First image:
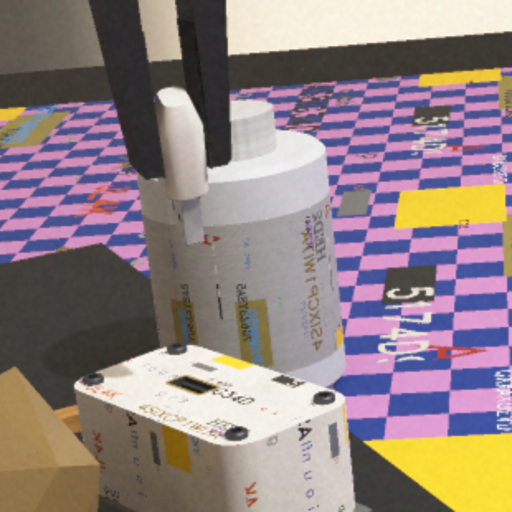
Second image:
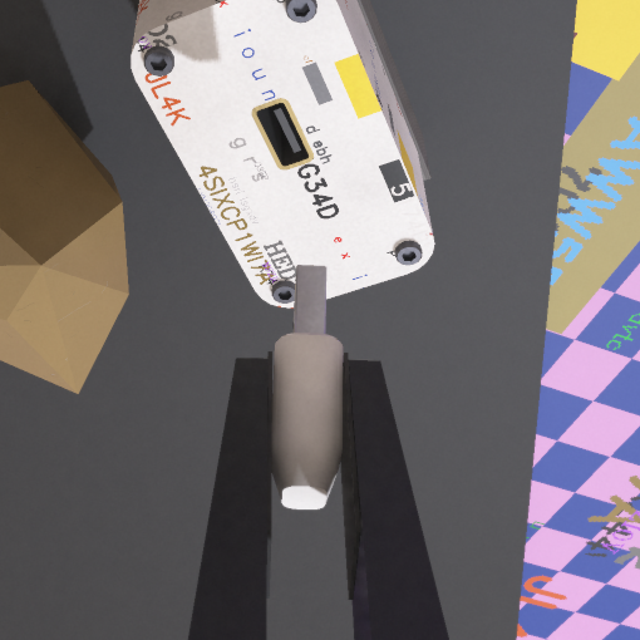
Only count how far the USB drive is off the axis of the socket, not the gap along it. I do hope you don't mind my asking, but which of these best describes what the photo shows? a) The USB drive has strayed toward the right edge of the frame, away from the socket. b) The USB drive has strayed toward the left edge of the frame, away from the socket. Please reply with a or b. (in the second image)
a
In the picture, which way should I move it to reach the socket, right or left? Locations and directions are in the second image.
left
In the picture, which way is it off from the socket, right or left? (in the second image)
right
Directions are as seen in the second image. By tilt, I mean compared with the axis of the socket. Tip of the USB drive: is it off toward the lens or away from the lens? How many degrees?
Toward the lens, 17°
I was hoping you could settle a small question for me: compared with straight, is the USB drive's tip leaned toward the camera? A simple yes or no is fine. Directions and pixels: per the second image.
Yes
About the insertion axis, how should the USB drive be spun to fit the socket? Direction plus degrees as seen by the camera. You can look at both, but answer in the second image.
CCW 24°
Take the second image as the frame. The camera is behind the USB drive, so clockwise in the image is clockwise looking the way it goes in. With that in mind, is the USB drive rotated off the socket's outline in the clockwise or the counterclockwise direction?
It's rotated off in the clockwise direction.
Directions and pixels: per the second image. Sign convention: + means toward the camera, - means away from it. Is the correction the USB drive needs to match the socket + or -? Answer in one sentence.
The correction is +.
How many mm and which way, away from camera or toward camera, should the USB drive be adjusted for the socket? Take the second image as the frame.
2 mm toward the camera.
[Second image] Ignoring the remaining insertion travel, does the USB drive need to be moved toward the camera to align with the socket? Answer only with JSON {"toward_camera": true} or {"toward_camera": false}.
{"toward_camera": true}
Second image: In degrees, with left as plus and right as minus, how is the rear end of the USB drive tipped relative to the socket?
+4°
